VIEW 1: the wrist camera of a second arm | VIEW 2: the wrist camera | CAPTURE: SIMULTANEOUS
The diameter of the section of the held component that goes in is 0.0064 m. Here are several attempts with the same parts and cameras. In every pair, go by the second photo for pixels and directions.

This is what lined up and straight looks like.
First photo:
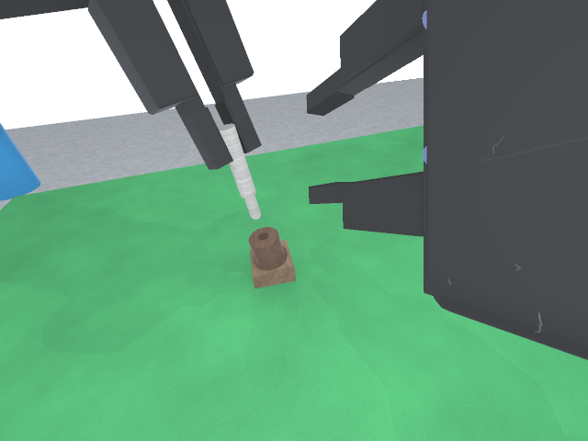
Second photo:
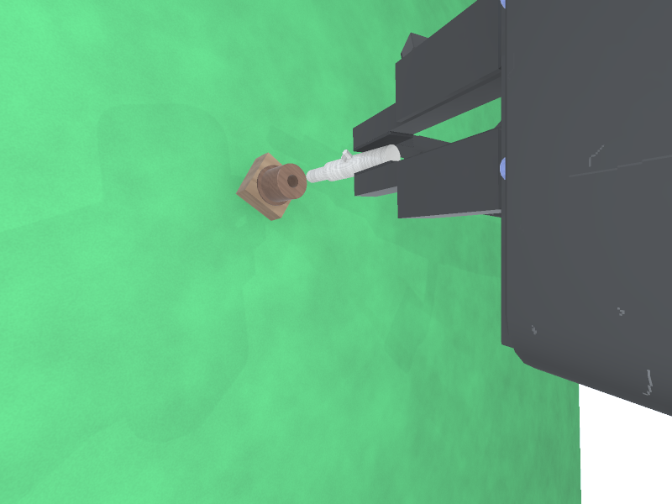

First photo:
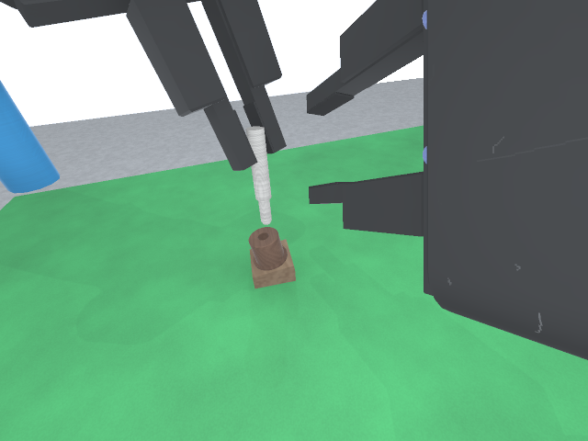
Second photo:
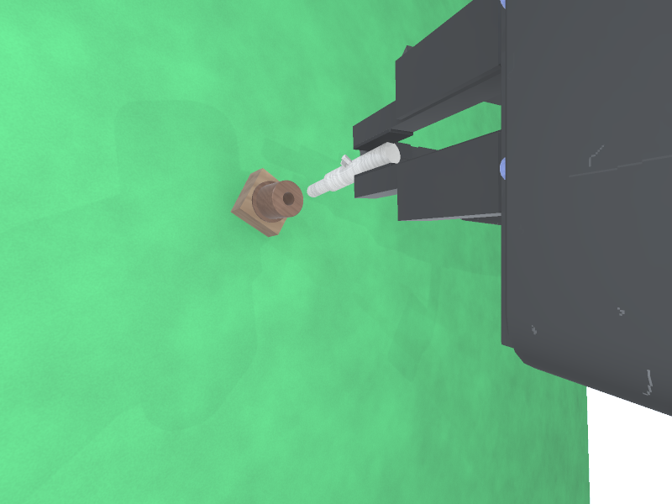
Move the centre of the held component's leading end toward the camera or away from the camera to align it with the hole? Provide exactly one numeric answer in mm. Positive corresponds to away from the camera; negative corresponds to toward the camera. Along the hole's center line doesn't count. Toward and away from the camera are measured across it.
-5.9

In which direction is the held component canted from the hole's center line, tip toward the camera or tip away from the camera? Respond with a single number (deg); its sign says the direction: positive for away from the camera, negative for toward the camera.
-3

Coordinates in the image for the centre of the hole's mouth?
(288, 198)

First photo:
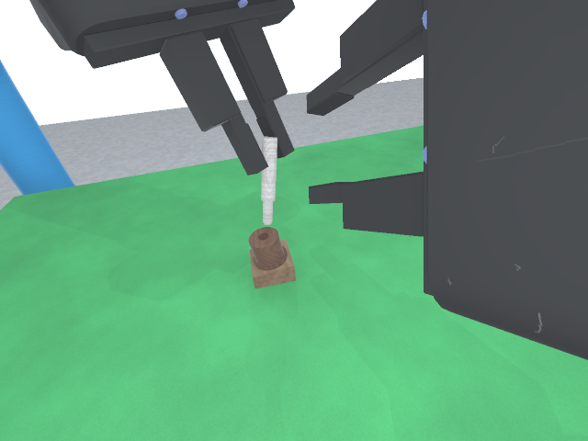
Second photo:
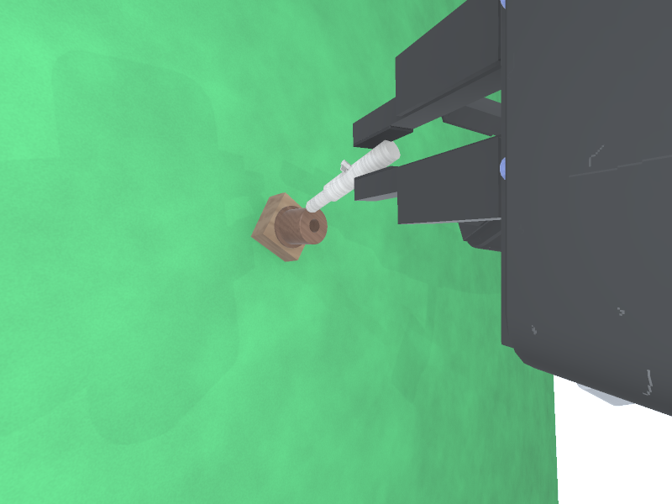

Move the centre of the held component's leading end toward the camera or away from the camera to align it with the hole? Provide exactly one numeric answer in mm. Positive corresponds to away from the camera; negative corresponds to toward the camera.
4.1

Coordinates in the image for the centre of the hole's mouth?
(314, 225)
